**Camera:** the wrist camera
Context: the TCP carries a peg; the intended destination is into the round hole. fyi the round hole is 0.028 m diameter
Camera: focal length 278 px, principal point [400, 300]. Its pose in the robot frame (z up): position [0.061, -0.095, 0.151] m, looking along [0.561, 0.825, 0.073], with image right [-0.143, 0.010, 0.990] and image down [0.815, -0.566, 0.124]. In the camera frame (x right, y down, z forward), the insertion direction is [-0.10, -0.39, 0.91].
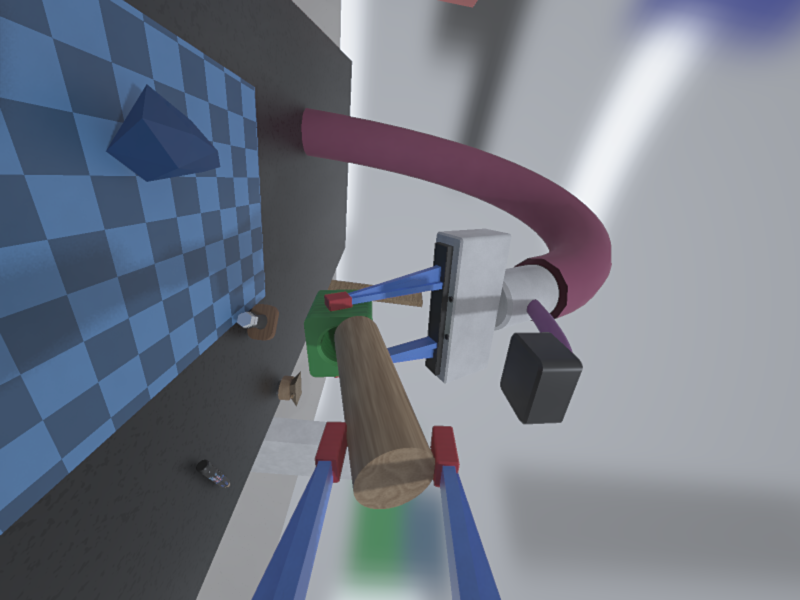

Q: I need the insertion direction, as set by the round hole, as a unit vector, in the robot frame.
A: [0.21, 0.97, -0.08]
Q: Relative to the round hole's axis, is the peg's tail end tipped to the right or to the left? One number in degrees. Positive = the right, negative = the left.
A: 10
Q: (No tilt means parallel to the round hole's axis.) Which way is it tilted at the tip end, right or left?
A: left
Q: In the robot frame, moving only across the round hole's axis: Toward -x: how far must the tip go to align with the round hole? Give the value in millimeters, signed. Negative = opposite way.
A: -11
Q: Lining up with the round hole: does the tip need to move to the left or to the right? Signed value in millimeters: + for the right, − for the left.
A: -8
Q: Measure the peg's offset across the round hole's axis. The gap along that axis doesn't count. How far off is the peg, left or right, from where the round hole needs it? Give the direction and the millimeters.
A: 8 mm right
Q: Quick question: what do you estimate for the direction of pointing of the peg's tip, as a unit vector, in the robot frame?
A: [0.22, 0.94, -0.25]
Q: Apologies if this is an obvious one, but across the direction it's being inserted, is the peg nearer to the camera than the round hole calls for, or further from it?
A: nearer
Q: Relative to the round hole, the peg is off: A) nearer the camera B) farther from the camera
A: A
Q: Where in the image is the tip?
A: [357, 336]
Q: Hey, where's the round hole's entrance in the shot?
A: [342, 346]
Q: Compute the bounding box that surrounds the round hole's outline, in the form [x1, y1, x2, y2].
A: [320, 327, 364, 364]
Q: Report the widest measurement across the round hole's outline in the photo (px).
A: 44 px
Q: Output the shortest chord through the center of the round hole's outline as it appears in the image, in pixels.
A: 37 px
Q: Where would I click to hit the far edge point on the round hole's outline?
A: [340, 364]
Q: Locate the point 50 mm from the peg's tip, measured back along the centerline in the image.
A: [371, 389]
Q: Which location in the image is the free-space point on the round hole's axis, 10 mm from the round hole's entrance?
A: [341, 355]
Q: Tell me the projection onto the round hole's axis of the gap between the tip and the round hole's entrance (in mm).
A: 4 mm
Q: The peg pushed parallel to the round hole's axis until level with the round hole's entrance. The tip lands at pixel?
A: [357, 332]
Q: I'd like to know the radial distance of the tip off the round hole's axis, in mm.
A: 14 mm
